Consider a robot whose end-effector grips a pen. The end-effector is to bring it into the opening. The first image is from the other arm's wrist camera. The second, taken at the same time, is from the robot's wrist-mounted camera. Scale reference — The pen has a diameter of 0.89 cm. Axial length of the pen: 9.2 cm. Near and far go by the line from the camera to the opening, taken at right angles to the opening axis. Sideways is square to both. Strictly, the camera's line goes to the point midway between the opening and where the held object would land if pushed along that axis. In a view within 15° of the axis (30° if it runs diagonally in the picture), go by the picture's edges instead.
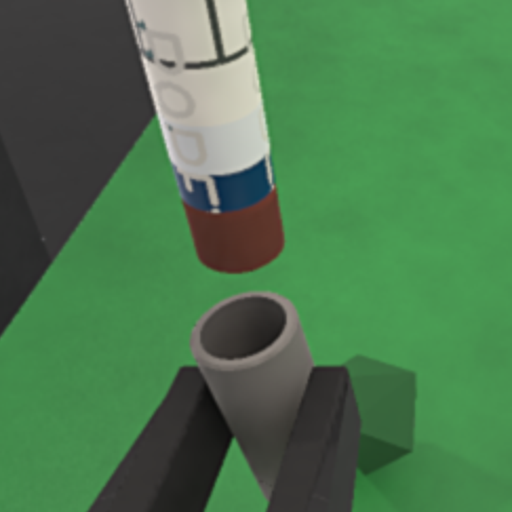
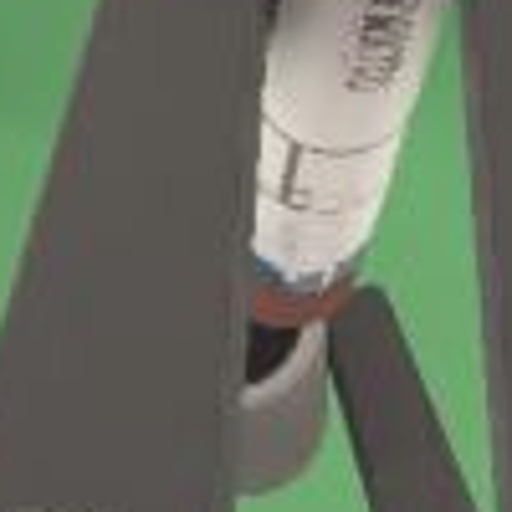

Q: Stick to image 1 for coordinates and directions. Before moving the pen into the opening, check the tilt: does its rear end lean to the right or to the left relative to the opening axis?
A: right

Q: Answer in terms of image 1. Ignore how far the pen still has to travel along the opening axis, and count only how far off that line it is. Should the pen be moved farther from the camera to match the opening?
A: Yes

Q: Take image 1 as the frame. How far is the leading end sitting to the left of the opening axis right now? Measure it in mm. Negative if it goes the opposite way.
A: -3
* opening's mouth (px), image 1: (243, 326)
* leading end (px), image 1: (242, 251)
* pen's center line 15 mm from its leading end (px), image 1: (217, 136)
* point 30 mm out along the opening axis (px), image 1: (158, 119)
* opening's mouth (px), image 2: (228, 311)
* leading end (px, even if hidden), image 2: (286, 260)
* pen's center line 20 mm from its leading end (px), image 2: (312, 160)
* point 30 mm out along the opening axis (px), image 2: (206, 193)
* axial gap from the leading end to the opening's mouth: 14 mm
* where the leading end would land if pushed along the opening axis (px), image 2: (291, 311)
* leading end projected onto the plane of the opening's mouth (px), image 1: (274, 334)

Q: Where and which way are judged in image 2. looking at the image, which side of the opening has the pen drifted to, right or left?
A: right

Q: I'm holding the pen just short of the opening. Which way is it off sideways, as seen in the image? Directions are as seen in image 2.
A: Right.
